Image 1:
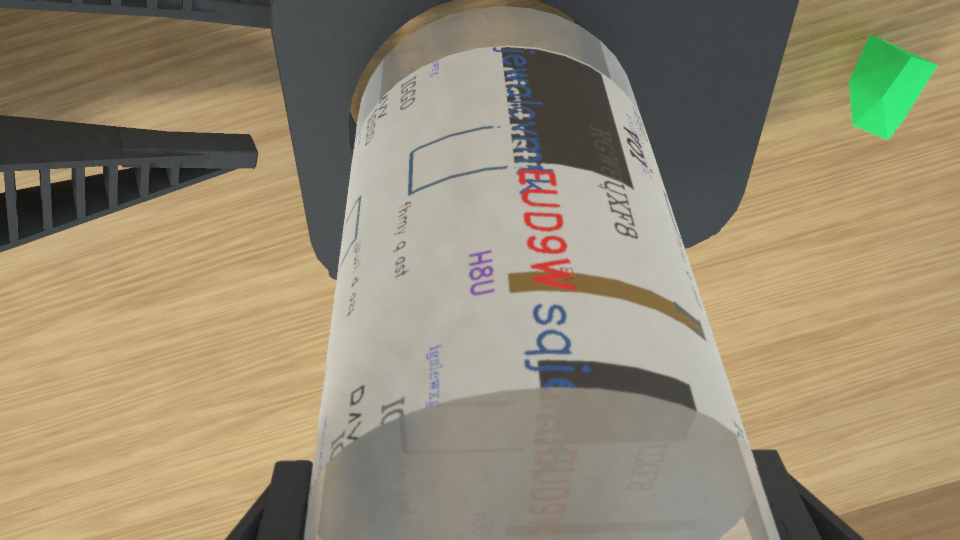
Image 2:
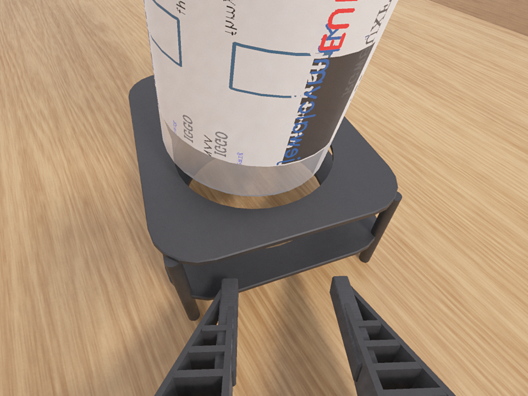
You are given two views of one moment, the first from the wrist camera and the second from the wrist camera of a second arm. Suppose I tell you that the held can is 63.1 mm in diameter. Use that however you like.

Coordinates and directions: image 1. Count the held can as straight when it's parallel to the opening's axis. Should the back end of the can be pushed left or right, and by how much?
Right, 9.7°
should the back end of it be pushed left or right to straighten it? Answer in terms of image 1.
right
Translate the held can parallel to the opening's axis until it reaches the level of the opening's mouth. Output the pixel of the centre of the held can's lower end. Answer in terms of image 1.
(491, 118)
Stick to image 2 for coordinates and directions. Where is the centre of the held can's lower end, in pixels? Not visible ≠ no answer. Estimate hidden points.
(246, 133)
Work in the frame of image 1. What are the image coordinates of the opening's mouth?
(484, 128)
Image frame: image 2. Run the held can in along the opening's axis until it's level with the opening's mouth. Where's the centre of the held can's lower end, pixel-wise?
(246, 146)
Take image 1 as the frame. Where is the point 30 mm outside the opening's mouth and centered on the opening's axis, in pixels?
(511, 200)
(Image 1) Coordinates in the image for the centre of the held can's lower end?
(496, 132)
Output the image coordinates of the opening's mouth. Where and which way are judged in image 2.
(254, 147)
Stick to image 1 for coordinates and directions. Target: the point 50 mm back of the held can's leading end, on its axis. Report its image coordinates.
(511, 294)
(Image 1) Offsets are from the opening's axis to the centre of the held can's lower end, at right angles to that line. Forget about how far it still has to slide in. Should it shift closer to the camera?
No
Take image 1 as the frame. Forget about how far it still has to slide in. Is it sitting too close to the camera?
Yes
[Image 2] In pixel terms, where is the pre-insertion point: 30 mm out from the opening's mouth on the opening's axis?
(253, 78)
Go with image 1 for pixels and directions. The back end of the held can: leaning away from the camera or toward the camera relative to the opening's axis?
Away
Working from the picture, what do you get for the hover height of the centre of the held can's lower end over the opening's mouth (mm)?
6.7 mm
